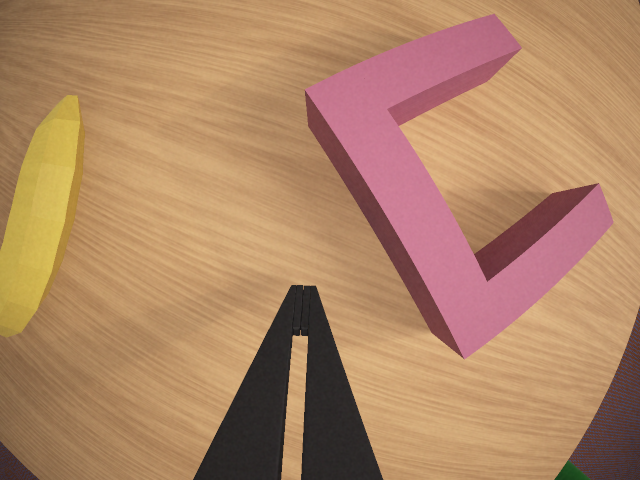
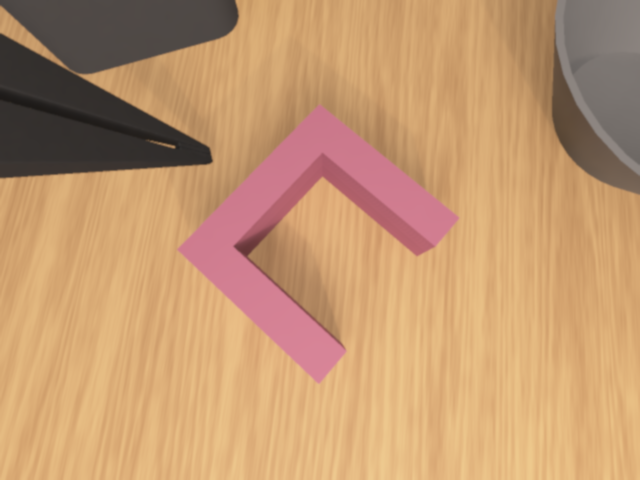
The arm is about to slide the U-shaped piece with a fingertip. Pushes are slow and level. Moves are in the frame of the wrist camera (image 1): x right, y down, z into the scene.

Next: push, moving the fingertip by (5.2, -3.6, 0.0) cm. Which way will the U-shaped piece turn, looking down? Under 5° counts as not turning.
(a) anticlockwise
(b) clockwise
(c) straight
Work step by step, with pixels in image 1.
The push goes from (303, 288) to (445, 188).
In image 1, it goes mostly right.
The center of mass is at (459, 179). Projected to the push's height, it's at (452, 182).
The push's line passes through the center of mass.
Pushing right, through the center of mass, slides it with almost no turn.
Answer: c
